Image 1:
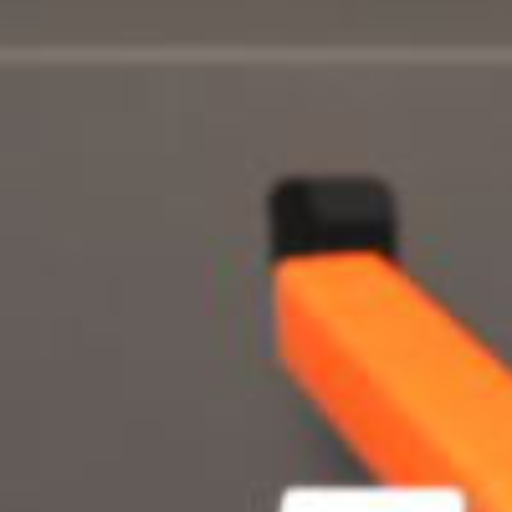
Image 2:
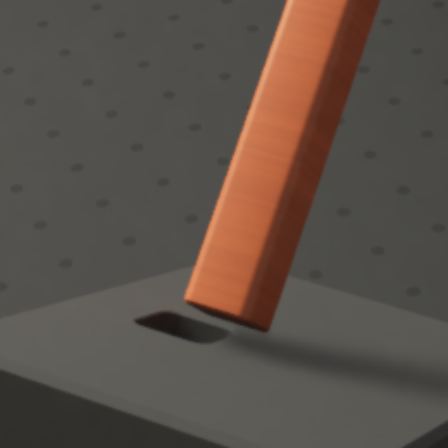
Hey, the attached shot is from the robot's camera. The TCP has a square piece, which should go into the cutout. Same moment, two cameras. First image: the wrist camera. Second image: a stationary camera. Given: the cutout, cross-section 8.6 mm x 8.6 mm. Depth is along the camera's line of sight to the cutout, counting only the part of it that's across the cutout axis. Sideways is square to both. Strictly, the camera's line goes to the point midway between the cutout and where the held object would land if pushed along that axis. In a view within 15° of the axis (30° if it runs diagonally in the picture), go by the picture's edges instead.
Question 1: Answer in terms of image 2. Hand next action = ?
Swing the square piece's tail end 8° to the left and 19° nearer to the camera, pivoting on its tip. Shift the square piece 4 mm to the left and 2 mm further from the camera. Then push it straight in.
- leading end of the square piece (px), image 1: [331, 311]
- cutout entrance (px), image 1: [334, 241]
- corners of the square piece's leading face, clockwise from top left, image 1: [273, 262], [382, 252], [386, 359], [279, 371]
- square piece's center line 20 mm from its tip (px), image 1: [413, 398]
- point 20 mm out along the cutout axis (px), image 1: [300, 324]
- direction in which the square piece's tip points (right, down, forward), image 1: [-0.35, -0.39, 0.85]
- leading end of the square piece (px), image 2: [226, 317]
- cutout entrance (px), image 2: [185, 326]
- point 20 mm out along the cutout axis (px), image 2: [221, 139]
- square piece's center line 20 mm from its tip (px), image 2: [288, 135]
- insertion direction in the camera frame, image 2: [-0.18, 0.97, 0.13]
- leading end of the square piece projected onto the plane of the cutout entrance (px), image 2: [221, 338]
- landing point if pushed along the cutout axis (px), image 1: [334, 302]
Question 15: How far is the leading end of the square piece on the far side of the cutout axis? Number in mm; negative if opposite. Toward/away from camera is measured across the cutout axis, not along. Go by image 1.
4
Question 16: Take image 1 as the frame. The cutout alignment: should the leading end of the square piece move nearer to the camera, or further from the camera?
nearer
